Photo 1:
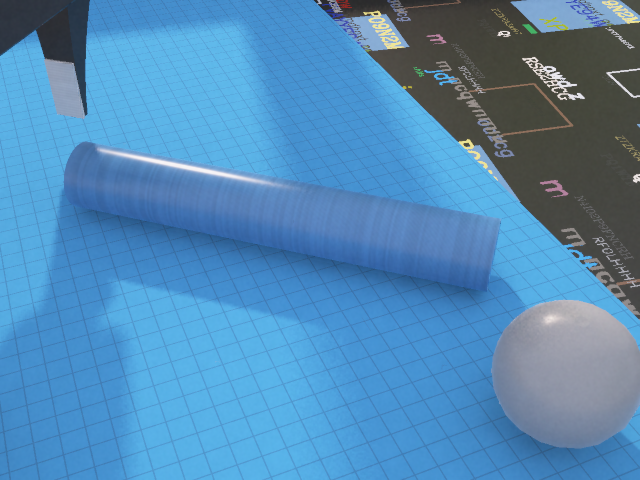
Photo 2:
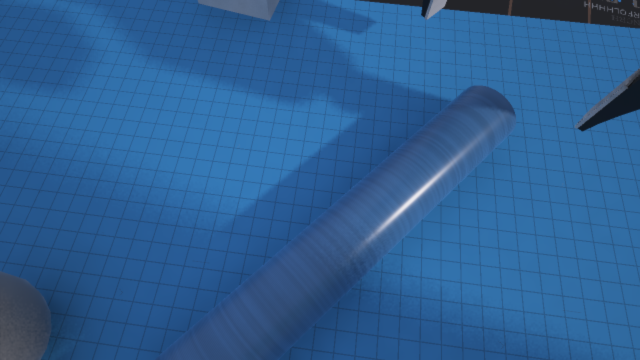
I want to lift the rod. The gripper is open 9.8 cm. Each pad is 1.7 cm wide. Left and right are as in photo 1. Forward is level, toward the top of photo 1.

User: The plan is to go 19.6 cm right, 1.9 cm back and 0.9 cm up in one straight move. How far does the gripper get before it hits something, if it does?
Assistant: All the way
